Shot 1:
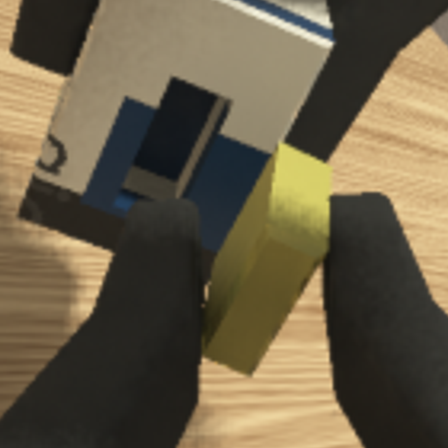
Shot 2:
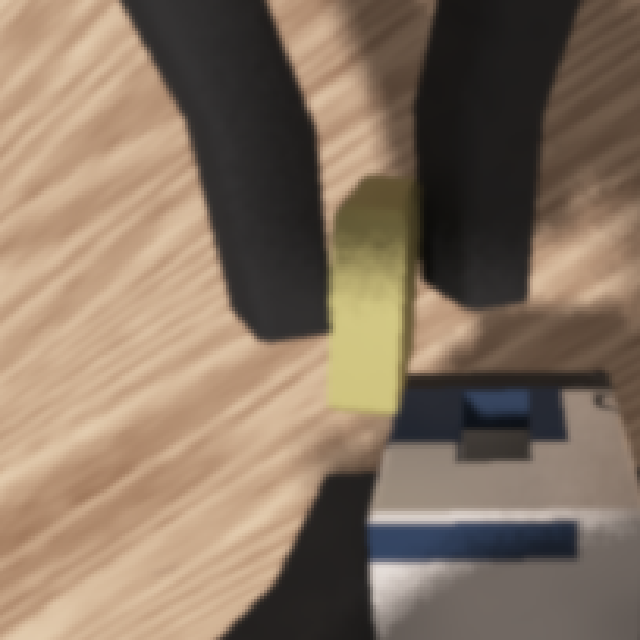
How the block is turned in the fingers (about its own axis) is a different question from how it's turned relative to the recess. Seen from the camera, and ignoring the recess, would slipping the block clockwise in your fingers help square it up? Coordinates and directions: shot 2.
No

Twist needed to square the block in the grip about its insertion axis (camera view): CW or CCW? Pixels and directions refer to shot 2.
CCW

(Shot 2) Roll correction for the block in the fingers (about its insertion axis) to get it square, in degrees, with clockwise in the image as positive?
-27°

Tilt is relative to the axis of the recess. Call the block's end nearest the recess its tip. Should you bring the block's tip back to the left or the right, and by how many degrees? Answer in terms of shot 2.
The right, 6°

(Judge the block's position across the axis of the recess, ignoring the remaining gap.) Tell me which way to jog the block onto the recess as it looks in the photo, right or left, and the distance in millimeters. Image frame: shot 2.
Right, 13.2 millimeters

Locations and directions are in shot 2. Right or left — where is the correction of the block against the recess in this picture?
Right

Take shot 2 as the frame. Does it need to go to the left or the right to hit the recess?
right
